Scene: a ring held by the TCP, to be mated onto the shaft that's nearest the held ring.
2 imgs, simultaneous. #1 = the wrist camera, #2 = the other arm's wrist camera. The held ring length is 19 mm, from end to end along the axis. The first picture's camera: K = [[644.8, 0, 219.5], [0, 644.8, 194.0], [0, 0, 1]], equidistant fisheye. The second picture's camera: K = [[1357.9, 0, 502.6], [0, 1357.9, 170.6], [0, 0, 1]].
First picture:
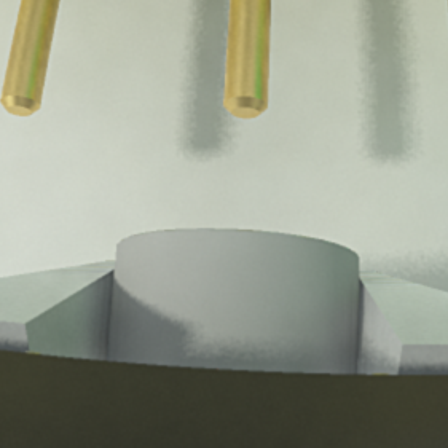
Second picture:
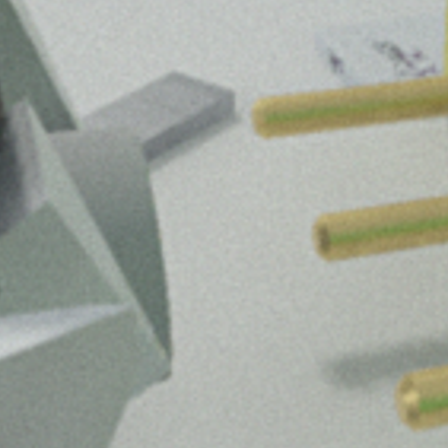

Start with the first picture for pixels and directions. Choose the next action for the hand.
It's lined up and straight, so slide it straight on.
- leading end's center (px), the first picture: (237, 255)
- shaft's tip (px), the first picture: (245, 113)
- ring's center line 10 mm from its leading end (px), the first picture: (234, 316)
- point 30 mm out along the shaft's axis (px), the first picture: (236, 280)
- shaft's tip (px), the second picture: (315, 239)
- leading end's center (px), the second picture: (148, 252)
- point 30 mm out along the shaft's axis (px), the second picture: (124, 269)
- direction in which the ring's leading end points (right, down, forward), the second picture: [0.92, -0.13, 0.36]
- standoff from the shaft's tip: 26.3 mm
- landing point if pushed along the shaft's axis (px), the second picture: (315, 226)
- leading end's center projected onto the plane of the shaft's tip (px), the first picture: (245, 107)
